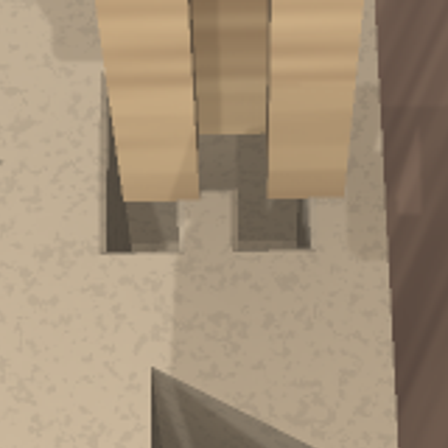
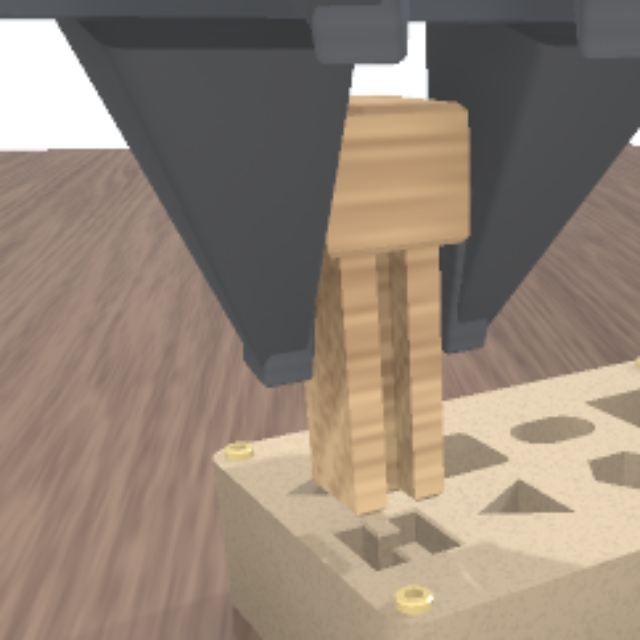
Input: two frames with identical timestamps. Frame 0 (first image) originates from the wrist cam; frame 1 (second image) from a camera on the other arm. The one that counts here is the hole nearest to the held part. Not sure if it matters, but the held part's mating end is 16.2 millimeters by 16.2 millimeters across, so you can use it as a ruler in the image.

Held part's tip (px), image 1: (232, 114)
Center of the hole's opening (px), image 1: (207, 157)
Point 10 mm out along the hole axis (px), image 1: (203, 77)
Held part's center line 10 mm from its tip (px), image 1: (230, 23)
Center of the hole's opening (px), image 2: (397, 537)
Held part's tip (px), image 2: (378, 492)
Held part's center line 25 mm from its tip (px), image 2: (370, 346)
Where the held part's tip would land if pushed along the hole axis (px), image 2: (380, 535)
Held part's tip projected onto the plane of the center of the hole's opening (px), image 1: (233, 179)
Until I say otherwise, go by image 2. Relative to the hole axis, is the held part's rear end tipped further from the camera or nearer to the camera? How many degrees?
0.0°
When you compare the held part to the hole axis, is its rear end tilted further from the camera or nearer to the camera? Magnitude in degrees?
0.0°
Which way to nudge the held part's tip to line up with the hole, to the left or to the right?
Right
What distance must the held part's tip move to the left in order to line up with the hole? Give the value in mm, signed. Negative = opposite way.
-2.8
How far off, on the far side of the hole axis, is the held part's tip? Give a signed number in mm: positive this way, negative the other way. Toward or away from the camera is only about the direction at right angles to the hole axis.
0.9
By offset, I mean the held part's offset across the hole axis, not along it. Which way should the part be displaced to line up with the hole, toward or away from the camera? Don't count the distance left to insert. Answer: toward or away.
toward
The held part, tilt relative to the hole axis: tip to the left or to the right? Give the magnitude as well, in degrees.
0.0°
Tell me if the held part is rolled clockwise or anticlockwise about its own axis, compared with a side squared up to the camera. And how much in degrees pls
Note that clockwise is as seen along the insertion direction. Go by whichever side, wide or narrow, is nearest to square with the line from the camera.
Anticlockwise, 26.9°
